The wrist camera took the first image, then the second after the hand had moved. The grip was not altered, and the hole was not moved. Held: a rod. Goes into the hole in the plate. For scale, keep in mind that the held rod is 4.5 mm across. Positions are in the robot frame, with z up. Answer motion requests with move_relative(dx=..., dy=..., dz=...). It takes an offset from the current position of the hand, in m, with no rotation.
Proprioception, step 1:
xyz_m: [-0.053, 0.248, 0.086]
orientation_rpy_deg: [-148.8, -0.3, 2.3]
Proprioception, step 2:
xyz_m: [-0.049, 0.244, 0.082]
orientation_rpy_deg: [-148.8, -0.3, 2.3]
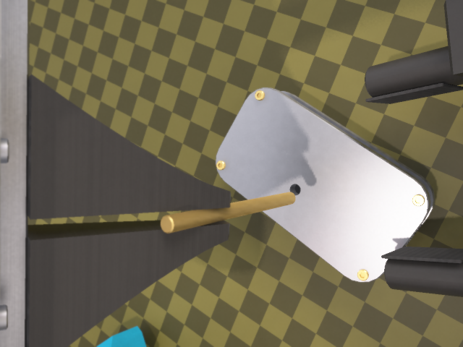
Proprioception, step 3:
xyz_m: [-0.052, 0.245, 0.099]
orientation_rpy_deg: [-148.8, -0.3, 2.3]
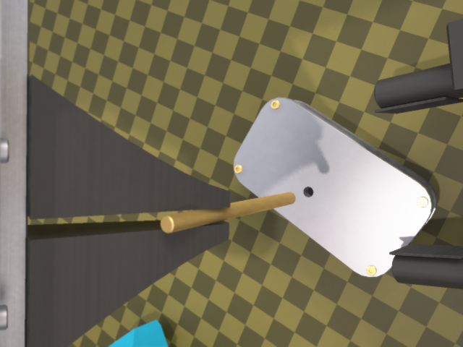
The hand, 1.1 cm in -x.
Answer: move_relative(dx=-0.011, dy=0.000, dz=0.000)
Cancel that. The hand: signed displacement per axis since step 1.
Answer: [0.001, -0.003, 0.013]
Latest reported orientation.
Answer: [-148.8, -0.3, 2.3]
